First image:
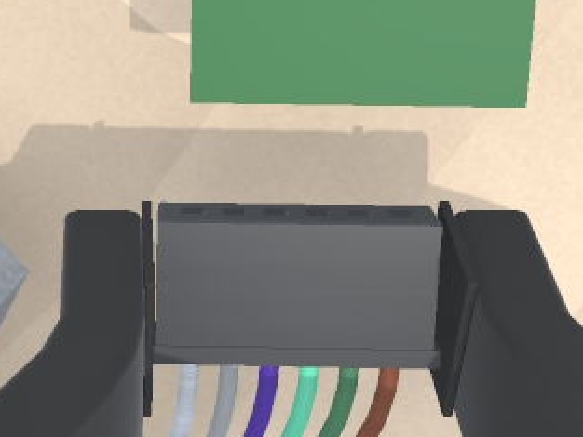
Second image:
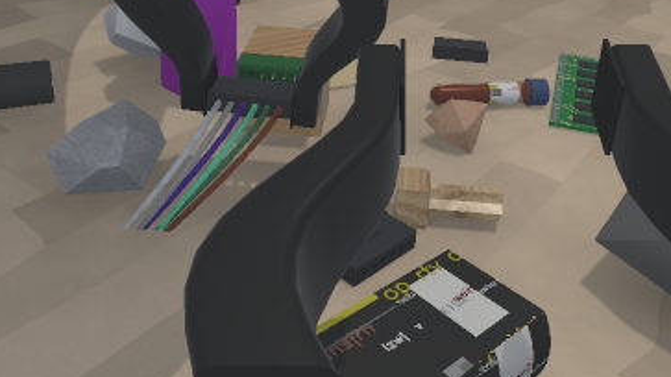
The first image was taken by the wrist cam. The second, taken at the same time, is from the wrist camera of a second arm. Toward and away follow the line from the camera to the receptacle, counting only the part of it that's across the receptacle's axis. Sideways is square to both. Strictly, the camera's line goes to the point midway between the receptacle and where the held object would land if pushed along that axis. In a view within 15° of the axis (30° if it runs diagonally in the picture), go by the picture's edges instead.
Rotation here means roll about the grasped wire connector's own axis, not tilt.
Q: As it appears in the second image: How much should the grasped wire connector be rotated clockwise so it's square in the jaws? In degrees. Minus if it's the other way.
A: 3
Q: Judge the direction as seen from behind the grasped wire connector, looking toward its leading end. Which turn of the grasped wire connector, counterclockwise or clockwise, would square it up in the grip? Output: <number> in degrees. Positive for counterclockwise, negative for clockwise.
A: -3
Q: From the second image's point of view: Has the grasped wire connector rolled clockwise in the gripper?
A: no
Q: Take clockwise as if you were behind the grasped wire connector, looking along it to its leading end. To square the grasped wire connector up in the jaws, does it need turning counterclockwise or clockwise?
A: clockwise
